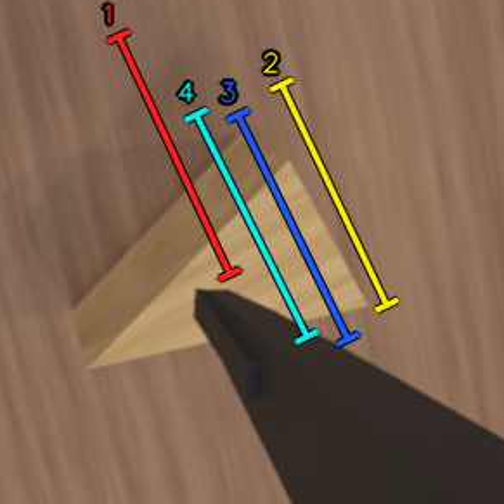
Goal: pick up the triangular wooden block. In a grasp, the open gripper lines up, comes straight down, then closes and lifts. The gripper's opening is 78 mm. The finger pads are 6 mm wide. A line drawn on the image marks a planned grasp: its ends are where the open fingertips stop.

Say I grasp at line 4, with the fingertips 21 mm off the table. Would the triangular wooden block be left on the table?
No
